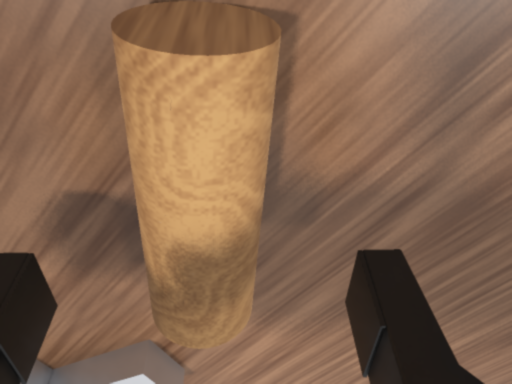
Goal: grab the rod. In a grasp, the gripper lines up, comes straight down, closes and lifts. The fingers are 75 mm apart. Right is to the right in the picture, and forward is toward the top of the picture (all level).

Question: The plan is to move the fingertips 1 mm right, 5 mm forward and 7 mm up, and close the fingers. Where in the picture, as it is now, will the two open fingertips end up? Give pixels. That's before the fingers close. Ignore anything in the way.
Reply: [35, 289] and [365, 285]

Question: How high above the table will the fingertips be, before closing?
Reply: 34 mm

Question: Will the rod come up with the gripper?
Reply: No.
